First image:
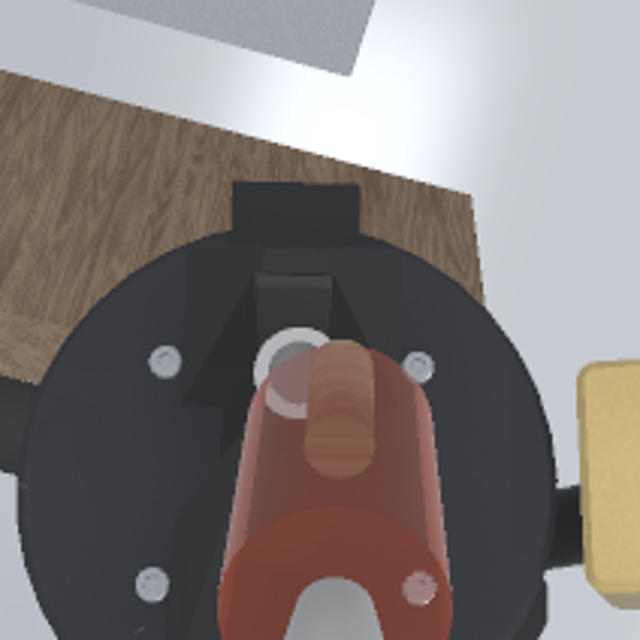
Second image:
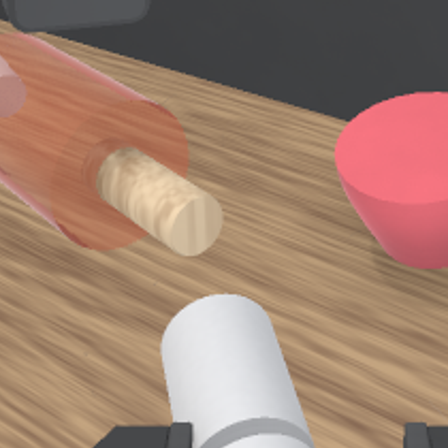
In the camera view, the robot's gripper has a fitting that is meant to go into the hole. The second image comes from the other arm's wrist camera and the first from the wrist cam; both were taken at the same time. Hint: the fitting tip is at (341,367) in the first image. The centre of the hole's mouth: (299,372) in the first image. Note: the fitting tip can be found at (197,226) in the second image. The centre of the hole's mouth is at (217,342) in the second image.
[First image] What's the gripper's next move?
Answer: Swing the fitting's rear end 2° to the right and 26° toward the top of the picture, pivoting on its tip. Move the fitting 3.9 mm to the left. Then guide it straight in.
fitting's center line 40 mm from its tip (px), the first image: (334,610)
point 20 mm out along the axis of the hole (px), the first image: (300,364)
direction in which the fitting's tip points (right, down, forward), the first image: [0.00, -0.32, 0.95]
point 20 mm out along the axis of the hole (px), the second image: (184,215)
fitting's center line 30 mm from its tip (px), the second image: (44,123)
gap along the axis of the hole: 11.4 mm
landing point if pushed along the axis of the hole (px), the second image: (218,301)
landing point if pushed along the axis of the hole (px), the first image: (337,371)
